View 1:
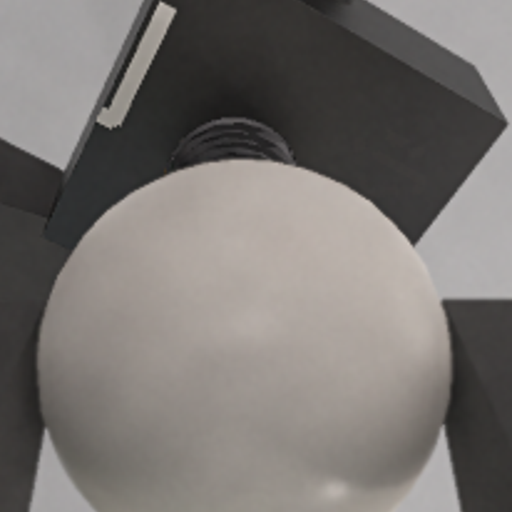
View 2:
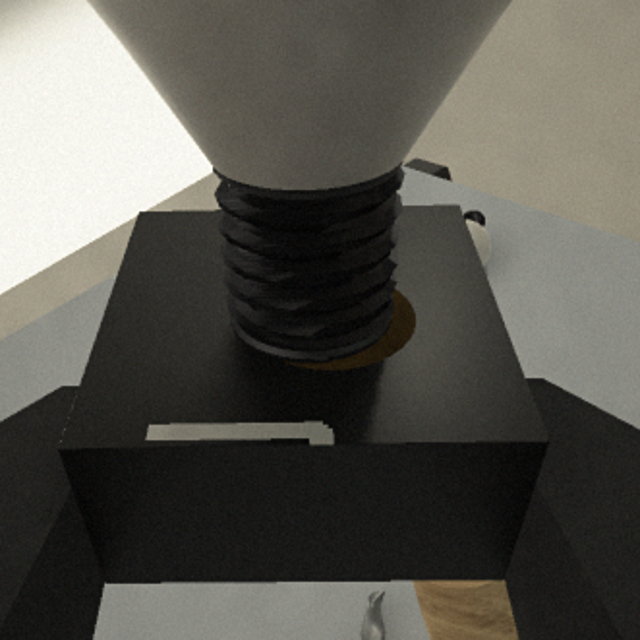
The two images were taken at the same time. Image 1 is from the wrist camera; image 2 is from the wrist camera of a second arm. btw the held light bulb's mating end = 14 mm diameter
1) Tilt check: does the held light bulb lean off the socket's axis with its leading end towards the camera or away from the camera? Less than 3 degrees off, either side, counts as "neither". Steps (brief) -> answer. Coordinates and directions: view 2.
If it were straight, the held light bulb would be seen about 56° from end-on
It's seen about 57° from end-on
Its back end leans 57 - 56 = 1° away from the camera, so its leading end points towards the camera
Answer: neither
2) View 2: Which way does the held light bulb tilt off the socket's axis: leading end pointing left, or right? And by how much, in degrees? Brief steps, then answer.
Leading end at (310, 318)
20 mm back along its center line: (305, 54)
If it were straight, that would be at (310, 56)
The difference has a component of 5.5 px left
At about 15.5 px/mm, that's 5.5 / 15.5 = 0.4 mm
Its back end leans asin(0.4 / 20) = 1° that way, so its leading end points right
Answer: right, 1 degree
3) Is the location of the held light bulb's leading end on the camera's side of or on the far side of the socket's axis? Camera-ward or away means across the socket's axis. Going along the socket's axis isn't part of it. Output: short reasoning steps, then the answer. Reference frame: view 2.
View 2: leading end at (310, 318), socket at (329, 316)
View 1: leading end at (232, 178), socket at (232, 193)
Let g be the gap along the axis, d the offset away from view 2's camera, and s the offset to the right in view 2
s ≈ -1.6 mm
In view 2 it looks -0.2 mm out along the axis: 0.83 g + 0.56 d + 0.01 s = -0.2
In view 1 it looks 0.0 mm across the axis (right is positive): 0.87 d - 0.5 s = 0.0
Solving: g = 0.4 mm, d = -0.9 mm
Answer: camera's side
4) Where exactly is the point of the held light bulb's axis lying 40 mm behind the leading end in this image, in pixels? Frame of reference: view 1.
(247, 443)
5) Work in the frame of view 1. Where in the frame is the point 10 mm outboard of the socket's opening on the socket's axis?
(231, 241)
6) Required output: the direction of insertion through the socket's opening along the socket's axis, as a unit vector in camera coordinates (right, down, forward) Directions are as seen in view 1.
[0.02, -0.62, 0.78]
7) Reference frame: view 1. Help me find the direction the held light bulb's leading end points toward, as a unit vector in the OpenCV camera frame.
[-0.02, -0.62, 0.78]
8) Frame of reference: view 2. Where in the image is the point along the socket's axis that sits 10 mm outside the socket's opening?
(331, 204)
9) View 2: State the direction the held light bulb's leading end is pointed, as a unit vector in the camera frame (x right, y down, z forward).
[0.04, 0.74, 0.67]
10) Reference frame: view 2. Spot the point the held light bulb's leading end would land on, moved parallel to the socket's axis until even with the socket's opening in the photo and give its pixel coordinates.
(310, 322)
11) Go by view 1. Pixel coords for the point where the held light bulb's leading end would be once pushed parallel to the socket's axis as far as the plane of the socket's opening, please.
(232, 177)
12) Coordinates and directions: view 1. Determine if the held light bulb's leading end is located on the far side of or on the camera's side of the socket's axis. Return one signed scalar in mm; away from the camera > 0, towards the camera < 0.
-1.8
